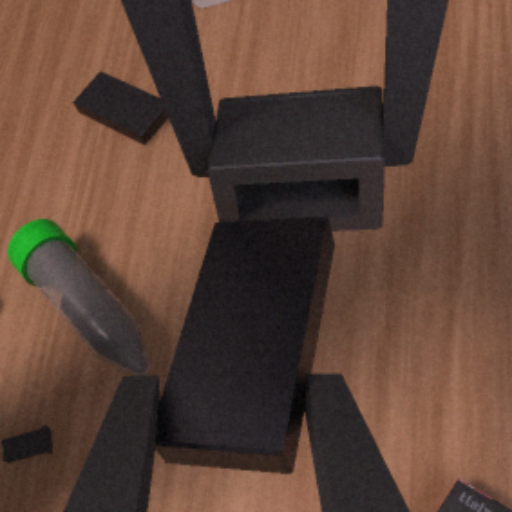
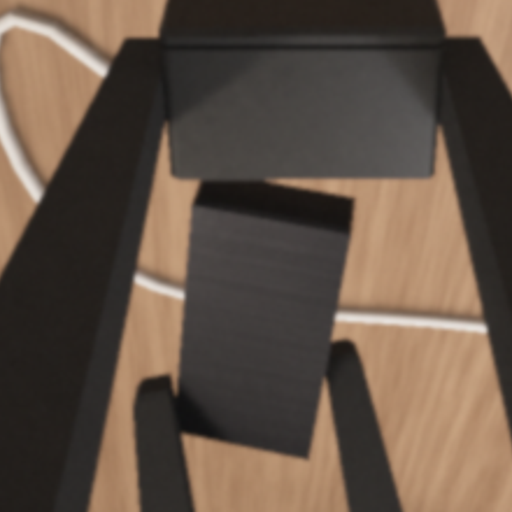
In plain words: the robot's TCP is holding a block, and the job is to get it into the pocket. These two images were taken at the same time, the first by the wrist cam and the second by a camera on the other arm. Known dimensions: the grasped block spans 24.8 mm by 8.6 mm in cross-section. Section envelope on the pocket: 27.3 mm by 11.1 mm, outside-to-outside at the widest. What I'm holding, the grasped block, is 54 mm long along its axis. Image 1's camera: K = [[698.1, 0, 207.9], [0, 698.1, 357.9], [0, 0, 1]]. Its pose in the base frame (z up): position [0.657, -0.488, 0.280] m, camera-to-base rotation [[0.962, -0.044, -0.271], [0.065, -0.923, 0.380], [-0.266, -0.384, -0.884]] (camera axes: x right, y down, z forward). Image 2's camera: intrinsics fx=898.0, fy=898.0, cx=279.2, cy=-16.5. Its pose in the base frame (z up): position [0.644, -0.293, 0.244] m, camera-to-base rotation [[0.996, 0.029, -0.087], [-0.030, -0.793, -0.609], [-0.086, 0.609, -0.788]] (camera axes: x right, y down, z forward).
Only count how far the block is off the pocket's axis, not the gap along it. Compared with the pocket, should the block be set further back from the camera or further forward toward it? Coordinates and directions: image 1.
Further back

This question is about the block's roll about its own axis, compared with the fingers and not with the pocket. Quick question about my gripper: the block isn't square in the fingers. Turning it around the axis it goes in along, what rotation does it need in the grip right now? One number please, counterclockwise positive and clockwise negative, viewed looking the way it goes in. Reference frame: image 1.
-16°

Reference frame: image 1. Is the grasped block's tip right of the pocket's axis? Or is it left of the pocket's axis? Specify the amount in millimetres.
left, 4.3 mm

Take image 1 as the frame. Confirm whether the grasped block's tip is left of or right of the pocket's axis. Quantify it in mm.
left, 4.3 mm

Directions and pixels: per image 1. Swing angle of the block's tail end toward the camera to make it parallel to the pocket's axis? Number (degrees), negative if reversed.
1

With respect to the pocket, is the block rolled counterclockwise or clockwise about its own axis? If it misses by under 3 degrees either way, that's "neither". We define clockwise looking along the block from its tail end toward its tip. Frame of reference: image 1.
counterclockwise

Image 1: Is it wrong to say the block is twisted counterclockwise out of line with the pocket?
No

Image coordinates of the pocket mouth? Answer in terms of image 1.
(296, 200)

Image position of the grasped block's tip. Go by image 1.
(274, 231)

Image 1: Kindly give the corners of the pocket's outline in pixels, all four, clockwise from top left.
(233, 185), (359, 178), (359, 215), (240, 220)

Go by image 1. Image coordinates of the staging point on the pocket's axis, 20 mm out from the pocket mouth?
(292, 269)

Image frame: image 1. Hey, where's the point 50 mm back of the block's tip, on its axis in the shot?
(224, 438)

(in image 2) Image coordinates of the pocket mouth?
(301, 135)

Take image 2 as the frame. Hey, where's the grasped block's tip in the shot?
(275, 198)

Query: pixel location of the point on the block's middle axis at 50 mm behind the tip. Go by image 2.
(246, 412)

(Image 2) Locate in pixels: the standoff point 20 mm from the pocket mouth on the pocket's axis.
(301, 235)

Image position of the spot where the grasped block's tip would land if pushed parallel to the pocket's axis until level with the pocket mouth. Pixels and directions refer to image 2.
(274, 142)

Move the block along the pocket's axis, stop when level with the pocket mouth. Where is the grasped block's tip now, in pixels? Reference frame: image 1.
(277, 195)
